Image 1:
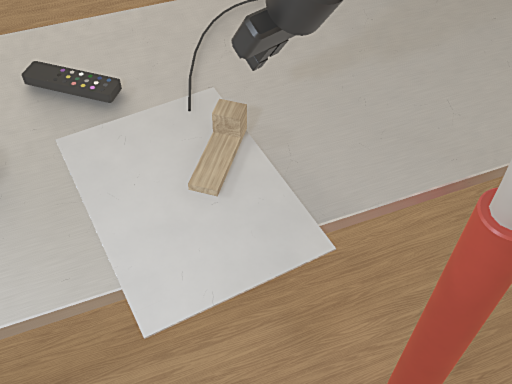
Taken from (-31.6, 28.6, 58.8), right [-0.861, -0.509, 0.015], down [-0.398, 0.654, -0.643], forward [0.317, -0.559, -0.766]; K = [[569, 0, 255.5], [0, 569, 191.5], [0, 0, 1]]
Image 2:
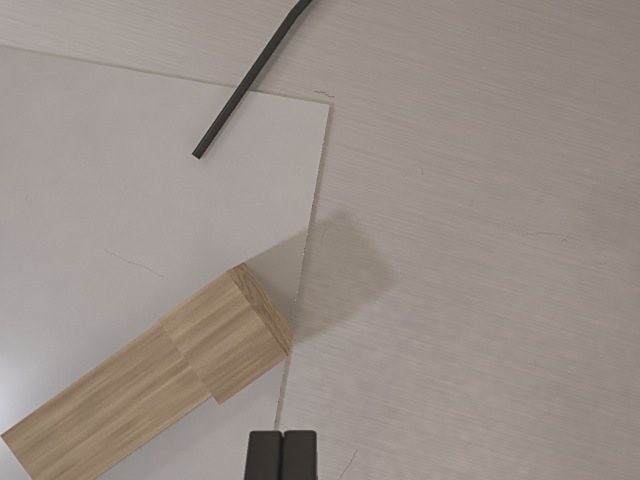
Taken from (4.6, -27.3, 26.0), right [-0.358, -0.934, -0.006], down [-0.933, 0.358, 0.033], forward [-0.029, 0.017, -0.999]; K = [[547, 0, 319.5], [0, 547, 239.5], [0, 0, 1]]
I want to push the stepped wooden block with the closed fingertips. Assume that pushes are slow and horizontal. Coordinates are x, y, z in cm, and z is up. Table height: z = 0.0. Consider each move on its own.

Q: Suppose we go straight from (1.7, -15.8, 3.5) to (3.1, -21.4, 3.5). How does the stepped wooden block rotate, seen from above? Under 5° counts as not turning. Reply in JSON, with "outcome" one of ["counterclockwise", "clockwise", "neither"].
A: {"outcome": "clockwise"}

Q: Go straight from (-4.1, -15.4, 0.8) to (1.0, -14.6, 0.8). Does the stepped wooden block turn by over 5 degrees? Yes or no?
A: Yes

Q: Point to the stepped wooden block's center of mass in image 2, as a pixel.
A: (181, 362)
